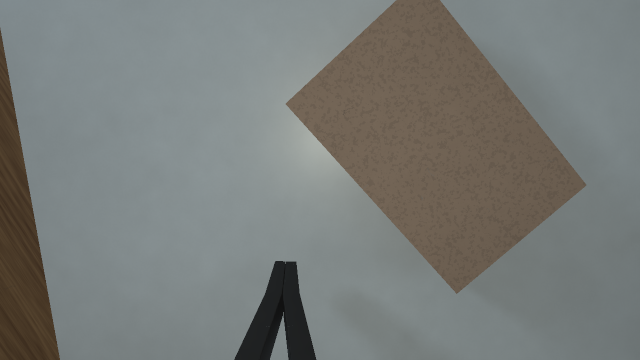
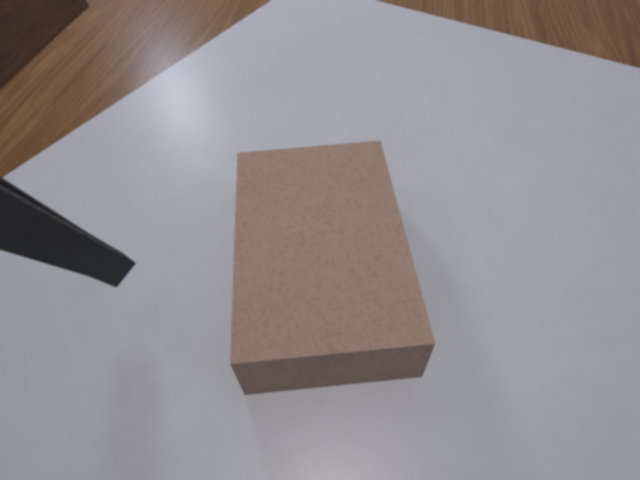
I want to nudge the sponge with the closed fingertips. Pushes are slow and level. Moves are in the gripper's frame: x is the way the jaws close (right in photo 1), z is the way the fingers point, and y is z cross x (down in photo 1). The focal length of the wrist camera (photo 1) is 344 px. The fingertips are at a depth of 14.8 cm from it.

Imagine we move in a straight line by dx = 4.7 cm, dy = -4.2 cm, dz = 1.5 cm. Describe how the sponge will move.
It slides along with almost no turn.

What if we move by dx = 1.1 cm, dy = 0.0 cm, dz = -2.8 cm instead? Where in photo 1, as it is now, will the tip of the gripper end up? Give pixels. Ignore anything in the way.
[312, 326]

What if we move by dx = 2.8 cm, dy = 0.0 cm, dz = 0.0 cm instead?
[351, 272]

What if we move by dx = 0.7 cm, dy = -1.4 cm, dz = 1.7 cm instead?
[303, 223]

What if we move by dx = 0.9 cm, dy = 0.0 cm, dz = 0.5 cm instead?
[307, 264]

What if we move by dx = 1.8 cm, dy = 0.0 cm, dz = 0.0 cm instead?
[327, 272]
